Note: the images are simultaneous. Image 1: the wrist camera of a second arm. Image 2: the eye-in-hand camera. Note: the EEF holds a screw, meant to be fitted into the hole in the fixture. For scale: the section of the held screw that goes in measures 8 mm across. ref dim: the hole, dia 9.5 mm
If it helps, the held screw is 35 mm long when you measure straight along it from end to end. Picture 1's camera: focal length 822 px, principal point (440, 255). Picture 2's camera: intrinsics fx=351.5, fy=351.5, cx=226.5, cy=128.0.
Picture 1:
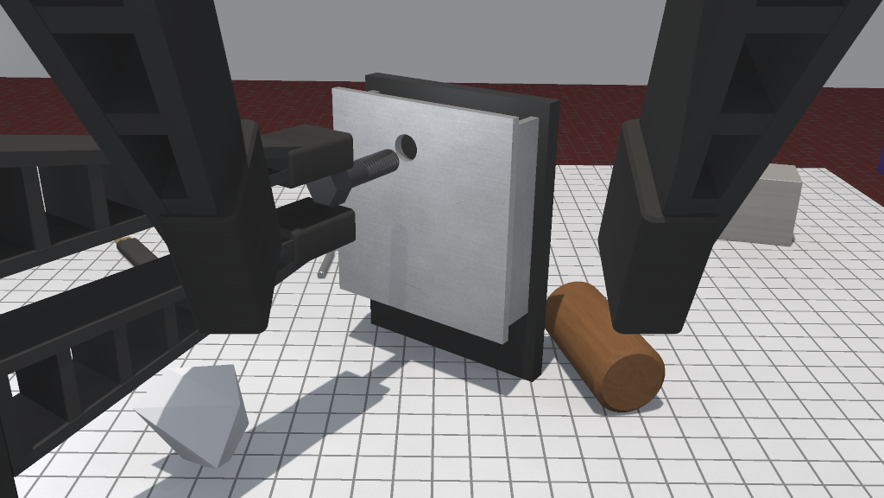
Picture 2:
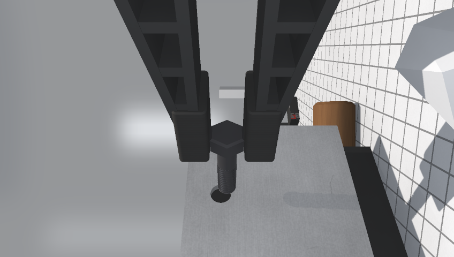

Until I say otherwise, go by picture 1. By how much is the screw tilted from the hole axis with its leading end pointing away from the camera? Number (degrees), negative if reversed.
2
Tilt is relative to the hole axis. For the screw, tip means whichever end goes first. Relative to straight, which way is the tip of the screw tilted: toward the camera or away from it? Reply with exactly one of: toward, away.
away
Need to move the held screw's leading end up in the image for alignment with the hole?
yes
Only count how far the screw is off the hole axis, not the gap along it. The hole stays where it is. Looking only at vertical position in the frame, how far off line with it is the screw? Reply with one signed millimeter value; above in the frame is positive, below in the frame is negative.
-2 mm
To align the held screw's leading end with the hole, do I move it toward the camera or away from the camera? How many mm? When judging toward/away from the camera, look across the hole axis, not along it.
toward, 2 mm
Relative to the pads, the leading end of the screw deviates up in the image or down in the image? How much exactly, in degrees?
0 deg
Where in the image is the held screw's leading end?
(390, 160)
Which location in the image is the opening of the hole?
(405, 148)
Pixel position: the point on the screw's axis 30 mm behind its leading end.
(331, 182)
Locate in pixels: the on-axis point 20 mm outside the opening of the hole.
(367, 161)
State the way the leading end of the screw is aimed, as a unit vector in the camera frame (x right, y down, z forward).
[0.55, -0.32, 0.77]
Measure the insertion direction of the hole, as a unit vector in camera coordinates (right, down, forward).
[0.59, -0.31, 0.75]
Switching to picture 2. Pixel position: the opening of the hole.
(220, 193)
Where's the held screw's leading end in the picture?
(226, 186)
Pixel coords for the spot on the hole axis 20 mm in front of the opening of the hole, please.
(220, 168)
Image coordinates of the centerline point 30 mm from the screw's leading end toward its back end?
(226, 141)
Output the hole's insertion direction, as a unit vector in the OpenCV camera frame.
[0.00, 0.66, 0.75]
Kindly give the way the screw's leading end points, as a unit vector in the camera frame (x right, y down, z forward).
[0.00, 0.69, 0.72]
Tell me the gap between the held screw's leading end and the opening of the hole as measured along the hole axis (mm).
7 mm
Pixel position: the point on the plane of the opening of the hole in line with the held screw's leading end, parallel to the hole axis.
(226, 195)
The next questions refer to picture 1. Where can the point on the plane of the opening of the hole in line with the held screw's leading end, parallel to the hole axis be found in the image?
(403, 155)
